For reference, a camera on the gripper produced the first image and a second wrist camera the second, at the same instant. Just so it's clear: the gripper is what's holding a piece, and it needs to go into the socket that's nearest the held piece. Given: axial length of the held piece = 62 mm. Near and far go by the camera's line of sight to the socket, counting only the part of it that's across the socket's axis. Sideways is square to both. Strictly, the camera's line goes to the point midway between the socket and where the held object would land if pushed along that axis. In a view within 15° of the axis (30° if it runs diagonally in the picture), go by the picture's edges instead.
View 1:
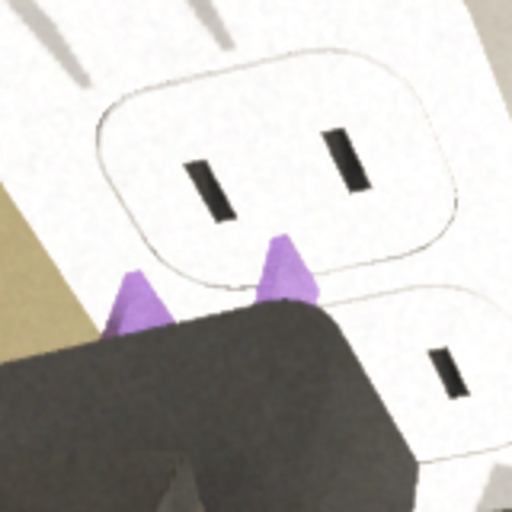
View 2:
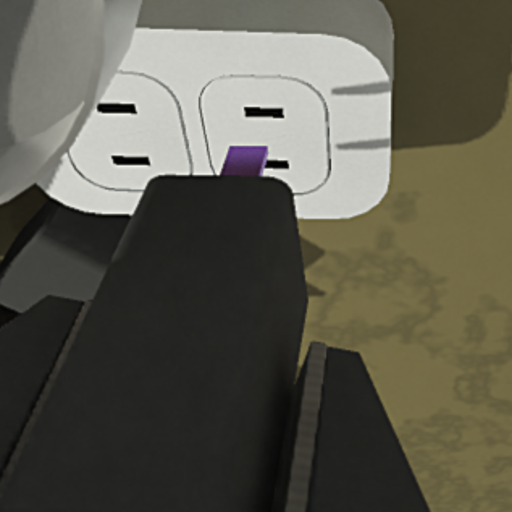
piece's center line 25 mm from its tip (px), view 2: x=220, y=293
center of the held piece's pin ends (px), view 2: x=254, y=175
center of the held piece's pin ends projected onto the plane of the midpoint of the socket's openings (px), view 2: x=267, y=130
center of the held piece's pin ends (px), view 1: x=223, y=277
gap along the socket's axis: 12.6 mm
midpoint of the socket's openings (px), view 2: x=267, y=139
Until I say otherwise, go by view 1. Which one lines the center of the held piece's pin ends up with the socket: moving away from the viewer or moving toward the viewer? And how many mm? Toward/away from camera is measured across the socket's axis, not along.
1.1 mm toward
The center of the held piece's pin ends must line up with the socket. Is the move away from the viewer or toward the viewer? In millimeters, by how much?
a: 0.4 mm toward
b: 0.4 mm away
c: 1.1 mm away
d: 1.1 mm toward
d
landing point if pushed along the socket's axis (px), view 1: x=253, y=179
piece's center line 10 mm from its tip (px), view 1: x=197, y=369
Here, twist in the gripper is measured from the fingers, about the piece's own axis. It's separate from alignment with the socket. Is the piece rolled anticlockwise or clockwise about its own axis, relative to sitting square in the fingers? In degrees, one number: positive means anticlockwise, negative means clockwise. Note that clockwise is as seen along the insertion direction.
17
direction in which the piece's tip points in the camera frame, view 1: [0.00, -0.61, 0.79]
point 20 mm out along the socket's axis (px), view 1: x=231, y=339
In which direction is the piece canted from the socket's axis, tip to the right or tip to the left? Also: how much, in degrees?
0 deg
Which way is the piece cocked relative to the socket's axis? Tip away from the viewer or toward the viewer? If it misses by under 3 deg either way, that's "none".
none
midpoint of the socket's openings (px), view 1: x=278, y=176
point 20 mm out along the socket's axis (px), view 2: x=246, y=216
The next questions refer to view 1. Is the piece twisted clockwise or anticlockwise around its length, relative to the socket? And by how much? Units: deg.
2 deg anticlockwise
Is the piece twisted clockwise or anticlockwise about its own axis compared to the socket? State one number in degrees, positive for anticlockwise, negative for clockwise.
2
